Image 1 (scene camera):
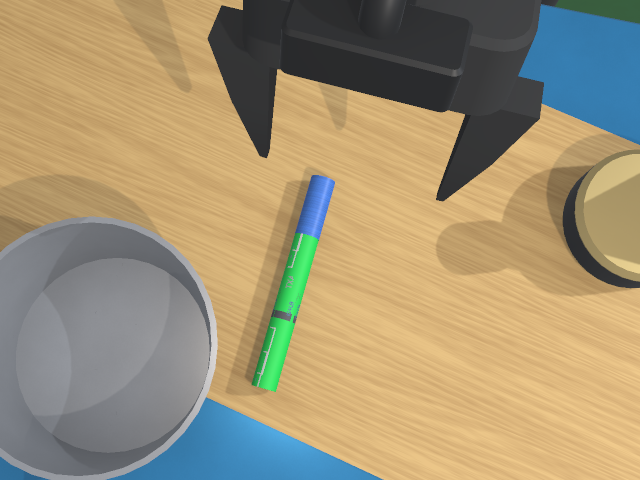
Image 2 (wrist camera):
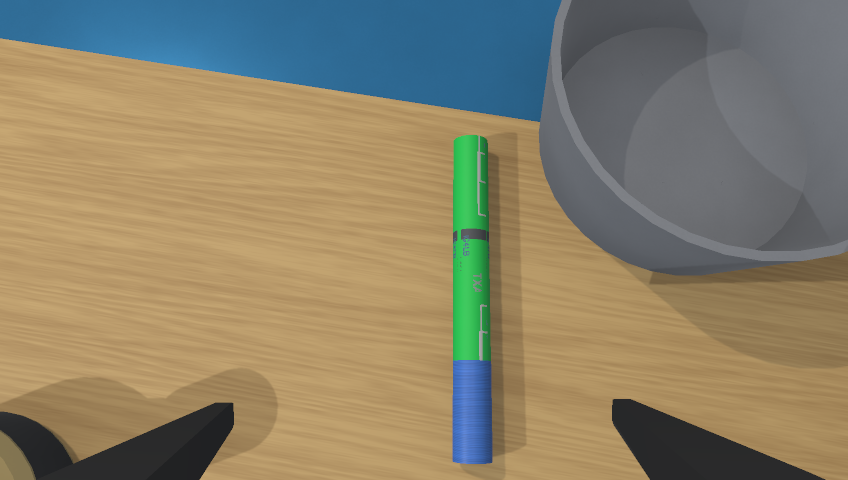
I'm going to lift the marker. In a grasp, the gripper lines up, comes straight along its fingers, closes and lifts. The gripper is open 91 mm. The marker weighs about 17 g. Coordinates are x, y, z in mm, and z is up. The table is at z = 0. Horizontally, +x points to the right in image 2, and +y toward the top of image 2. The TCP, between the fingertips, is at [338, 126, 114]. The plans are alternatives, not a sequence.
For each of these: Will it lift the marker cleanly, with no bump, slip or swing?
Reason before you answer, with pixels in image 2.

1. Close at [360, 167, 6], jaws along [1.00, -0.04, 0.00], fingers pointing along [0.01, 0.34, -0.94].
Open fingertips: [369, 301] and [577, 310]
Their height above the table: 6 mm
Way in: clear.
The fingers overlap it by 12 mm from their tips.
Width at the pads: 15 mm
Once gripped, the pads press on it head-on.
Weight: about 17 g
Center of mass: [471, 291]
The pads can hold that.
Answer: Yes.

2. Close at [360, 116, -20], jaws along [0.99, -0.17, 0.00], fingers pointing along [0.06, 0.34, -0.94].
Open fingertips: [372, 408] and [569, 443]
Their height above the table: -20 mm
Way in: a finger hits the table at [583, 473].
Answer: No.

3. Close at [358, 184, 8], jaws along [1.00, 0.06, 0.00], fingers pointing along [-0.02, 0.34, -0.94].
Open fingertips: [366, 274] and [572, 262]
Their height above the table: 8 mm
Way in: clear.
The fingers overlap it by 9 mm from their tips.
Width at the pads: 15 mm
Once gripped, the pads press on it about 5° from head-on.
Weight: about 17 g
Center of mass: [471, 291]
The pads can hold that.
Answer: Yes.

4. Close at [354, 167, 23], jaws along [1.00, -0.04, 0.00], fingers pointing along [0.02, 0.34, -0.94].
Open fingertips: [352, 295] and [575, 305]
Their height above the table: 23 mm
Way in: clear.
Between the pads: nothing. They close 7 mm short of it.
Answer: No.

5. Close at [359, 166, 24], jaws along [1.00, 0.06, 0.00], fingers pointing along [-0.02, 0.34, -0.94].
Open fingertips: [363, 309] and [586, 296]
Their height above the table: 24 mm
Way in: clear.
Between the pads: nothing. They close 7 mm short of it.
Answer: No.
